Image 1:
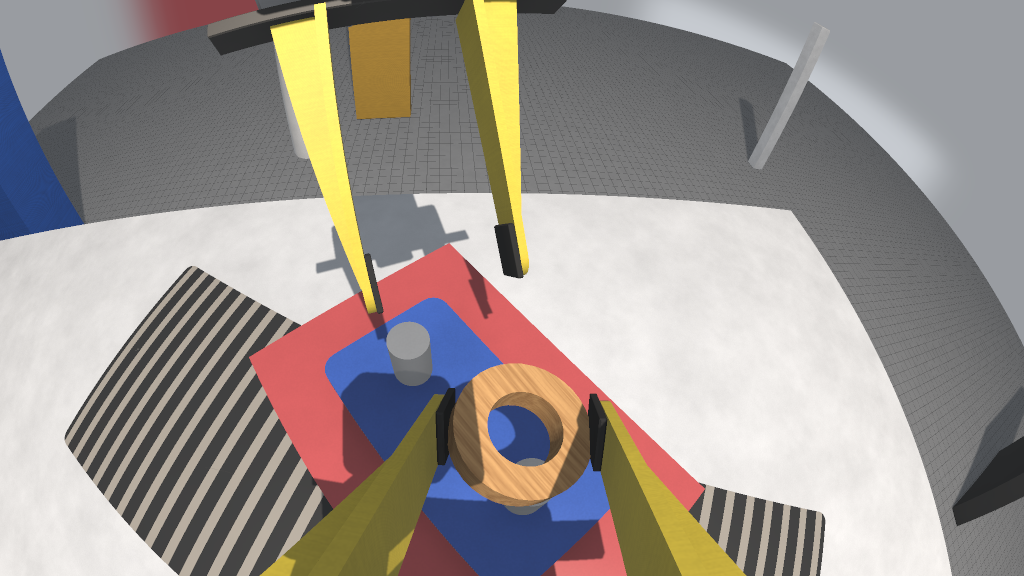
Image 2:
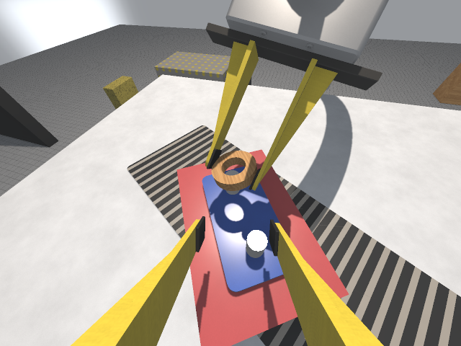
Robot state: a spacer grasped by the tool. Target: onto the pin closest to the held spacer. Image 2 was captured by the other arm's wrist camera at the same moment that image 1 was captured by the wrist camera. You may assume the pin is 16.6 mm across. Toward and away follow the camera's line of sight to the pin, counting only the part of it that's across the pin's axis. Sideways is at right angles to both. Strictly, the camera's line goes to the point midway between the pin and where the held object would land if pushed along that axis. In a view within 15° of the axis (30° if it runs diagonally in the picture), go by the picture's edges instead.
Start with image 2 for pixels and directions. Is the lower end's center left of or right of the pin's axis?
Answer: Right
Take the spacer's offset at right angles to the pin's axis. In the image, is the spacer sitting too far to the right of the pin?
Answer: Yes
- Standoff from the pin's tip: 19.0 mm
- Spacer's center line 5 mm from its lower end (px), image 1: (520,433)
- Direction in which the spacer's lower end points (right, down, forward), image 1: [-0.31, 0.61, 0.73]
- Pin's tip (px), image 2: (232,176)
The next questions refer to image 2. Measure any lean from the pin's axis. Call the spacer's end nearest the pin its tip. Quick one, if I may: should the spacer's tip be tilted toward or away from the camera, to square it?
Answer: Away
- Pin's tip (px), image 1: (532,481)
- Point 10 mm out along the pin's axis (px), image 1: (537,475)
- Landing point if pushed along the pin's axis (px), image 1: (507,456)
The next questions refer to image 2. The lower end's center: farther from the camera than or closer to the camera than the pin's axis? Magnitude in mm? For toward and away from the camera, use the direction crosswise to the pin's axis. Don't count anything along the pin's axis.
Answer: 11.3 mm closer
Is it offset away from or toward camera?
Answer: Toward
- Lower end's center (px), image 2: (235,173)
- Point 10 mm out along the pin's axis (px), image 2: (231,170)
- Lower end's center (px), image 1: (515,439)
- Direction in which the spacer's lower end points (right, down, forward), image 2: [0.21, 0.65, 0.73]
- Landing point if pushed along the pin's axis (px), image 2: (235,185)
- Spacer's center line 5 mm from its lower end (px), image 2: (234,169)
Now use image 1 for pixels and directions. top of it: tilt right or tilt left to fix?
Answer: left
